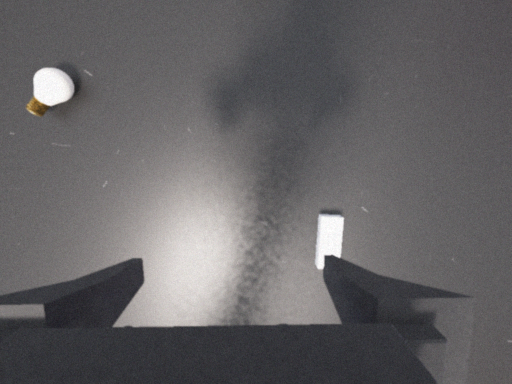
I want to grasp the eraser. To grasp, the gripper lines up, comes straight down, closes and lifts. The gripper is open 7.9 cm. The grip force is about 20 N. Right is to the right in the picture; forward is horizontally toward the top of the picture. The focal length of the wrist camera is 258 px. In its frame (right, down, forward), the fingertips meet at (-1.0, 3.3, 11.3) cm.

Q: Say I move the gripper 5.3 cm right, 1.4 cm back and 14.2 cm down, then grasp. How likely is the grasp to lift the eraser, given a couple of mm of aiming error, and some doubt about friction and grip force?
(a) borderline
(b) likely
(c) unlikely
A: a

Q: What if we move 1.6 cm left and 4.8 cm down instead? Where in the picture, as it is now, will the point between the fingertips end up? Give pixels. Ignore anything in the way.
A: (215, 234)

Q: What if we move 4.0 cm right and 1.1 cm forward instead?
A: (325, 245)
